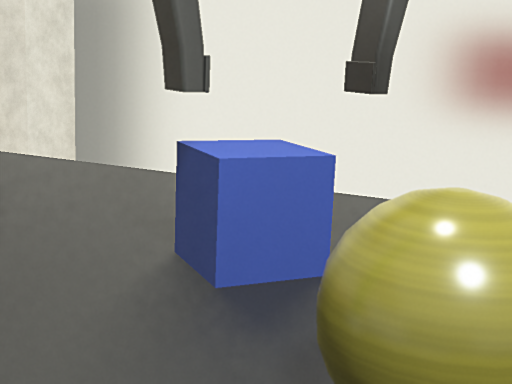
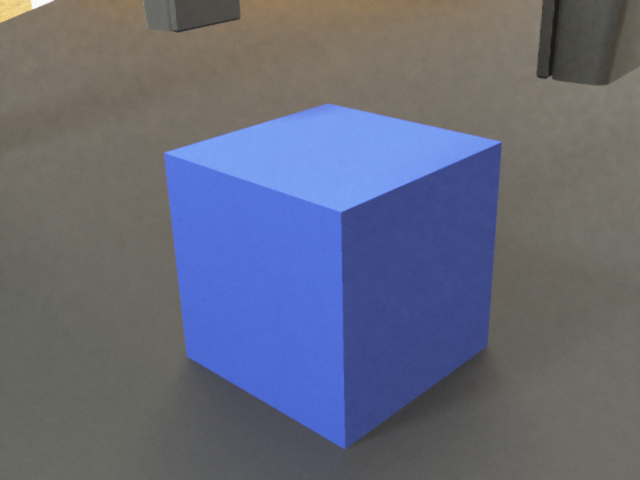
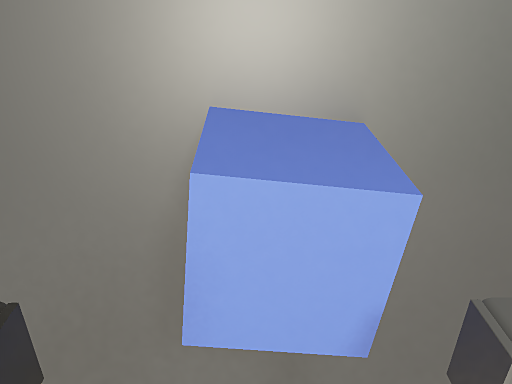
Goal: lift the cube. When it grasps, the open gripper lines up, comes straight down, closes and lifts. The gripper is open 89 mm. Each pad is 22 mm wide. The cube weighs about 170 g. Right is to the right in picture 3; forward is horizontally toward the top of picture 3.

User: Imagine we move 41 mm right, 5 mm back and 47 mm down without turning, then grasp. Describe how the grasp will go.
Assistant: A finger hits the cube on the way in.
